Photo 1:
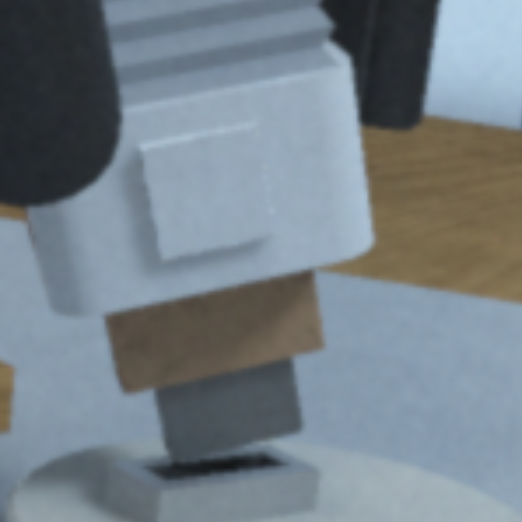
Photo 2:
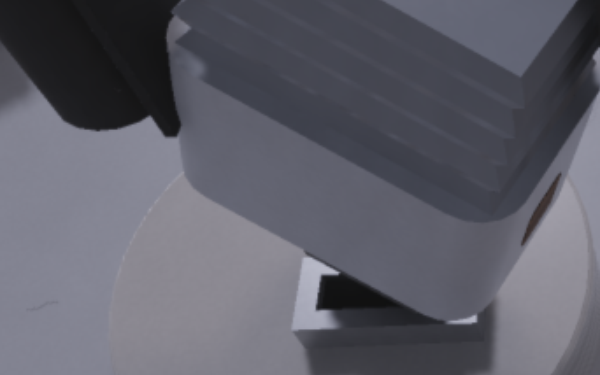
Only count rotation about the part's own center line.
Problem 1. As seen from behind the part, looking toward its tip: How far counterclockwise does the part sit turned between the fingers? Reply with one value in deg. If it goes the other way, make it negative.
-21

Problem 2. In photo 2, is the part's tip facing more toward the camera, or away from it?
Away

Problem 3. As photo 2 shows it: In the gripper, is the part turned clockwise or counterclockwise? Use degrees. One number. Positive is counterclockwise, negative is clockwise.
-21

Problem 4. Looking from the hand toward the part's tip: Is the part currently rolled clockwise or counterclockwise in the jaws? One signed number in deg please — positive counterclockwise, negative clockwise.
-21
